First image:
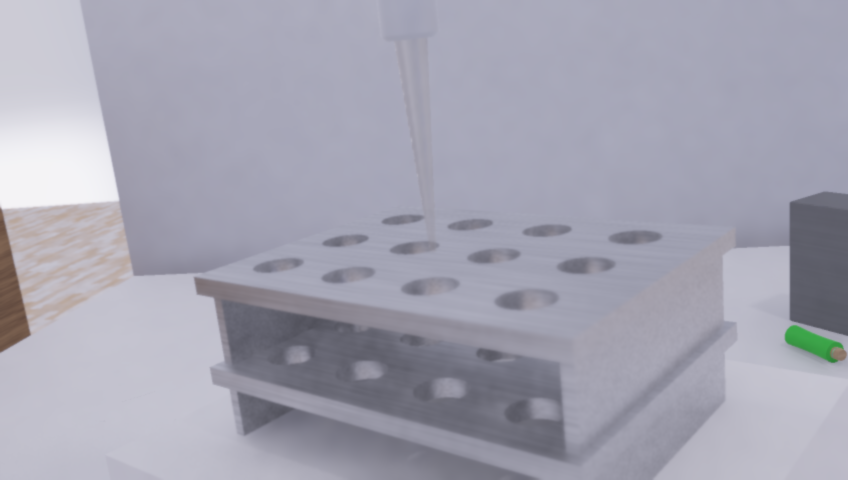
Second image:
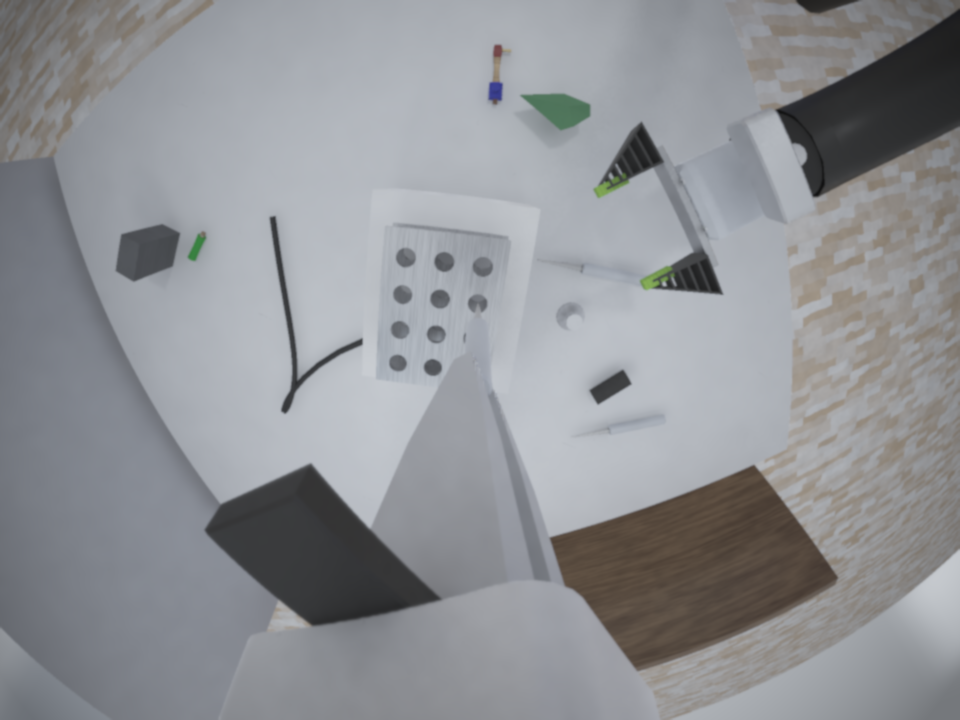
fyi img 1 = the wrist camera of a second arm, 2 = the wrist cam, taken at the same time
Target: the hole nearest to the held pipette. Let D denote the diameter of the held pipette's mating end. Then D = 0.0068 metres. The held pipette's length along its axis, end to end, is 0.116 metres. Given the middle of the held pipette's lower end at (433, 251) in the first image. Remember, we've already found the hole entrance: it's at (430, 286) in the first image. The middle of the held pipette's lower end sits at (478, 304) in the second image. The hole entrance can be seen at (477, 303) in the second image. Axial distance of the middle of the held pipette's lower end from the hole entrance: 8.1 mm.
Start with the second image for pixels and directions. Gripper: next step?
It's lined up and straight, so slide it straight in.

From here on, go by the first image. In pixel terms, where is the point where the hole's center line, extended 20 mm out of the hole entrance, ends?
(420, 197)

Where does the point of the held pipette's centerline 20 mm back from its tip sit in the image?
(423, 160)

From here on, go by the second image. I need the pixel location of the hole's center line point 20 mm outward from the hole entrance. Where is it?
(477, 312)

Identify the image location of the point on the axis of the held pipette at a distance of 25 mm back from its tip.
(477, 316)

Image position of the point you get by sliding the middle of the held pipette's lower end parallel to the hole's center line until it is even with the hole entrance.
(478, 301)

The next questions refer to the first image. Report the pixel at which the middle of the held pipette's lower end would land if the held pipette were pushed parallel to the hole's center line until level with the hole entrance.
(437, 287)
